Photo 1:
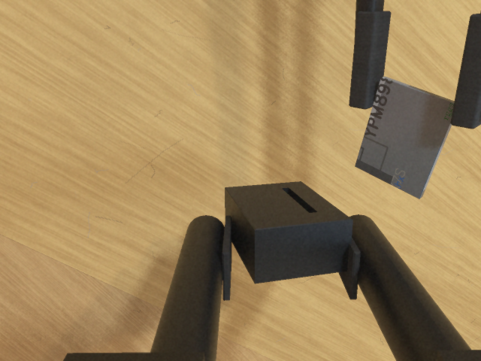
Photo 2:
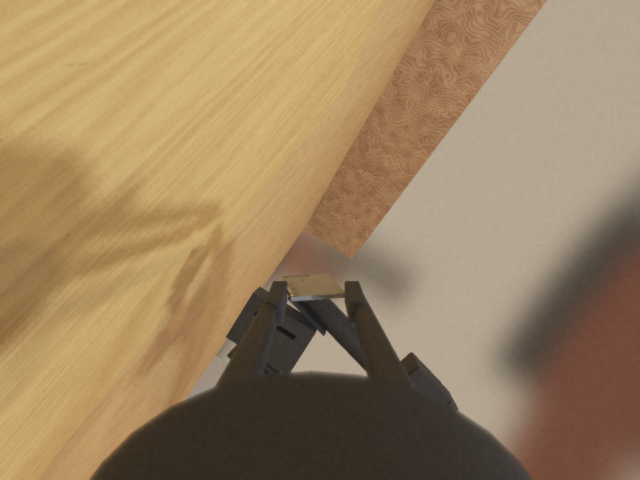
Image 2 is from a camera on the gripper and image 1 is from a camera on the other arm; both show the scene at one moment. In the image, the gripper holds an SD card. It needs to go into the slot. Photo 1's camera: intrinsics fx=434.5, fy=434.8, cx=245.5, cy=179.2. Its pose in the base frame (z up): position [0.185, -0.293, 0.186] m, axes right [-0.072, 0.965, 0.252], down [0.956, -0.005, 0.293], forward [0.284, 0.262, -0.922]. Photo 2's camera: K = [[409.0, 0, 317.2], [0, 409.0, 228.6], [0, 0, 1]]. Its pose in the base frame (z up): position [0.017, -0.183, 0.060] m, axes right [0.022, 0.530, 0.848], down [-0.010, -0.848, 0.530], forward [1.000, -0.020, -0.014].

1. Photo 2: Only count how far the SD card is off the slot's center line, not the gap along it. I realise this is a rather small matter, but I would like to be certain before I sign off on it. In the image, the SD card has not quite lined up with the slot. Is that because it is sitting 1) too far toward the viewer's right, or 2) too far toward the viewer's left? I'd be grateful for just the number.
1
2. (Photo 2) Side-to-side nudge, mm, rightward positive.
-16.5 mm
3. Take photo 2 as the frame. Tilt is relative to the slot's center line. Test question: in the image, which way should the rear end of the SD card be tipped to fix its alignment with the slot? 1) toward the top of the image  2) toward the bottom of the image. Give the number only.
1
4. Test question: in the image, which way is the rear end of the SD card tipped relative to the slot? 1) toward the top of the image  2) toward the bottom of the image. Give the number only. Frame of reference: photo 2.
2
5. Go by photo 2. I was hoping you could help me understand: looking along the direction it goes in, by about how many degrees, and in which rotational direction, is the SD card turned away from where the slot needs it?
32° counterclockwise
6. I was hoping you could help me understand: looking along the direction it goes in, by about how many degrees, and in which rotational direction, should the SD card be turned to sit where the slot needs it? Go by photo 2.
32° clockwise
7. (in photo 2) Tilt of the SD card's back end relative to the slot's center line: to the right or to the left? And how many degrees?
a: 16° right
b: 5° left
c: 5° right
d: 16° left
a
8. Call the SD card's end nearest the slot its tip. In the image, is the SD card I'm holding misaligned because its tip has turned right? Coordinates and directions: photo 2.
No
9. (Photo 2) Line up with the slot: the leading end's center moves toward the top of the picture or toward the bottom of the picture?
Down
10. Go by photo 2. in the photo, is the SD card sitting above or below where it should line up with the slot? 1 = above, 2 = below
1
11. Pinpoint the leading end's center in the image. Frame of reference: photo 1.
(387, 181)
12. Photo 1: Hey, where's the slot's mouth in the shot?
(298, 199)
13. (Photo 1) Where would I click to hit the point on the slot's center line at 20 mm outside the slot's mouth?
(300, 136)
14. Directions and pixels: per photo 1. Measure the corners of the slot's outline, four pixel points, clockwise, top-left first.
(281, 188), (288, 187), (317, 212), (309, 212)
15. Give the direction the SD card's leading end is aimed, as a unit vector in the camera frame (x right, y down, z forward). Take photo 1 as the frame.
[-0.12, 0.84, 0.53]
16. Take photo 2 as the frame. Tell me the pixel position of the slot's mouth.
(274, 325)
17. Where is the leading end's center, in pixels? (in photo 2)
(305, 276)
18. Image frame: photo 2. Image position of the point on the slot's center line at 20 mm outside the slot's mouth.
(267, 337)
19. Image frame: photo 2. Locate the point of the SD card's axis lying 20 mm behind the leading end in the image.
(313, 288)
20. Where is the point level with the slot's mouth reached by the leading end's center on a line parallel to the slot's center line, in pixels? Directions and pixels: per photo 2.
(306, 275)
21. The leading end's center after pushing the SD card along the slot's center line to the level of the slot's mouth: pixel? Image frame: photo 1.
(386, 191)
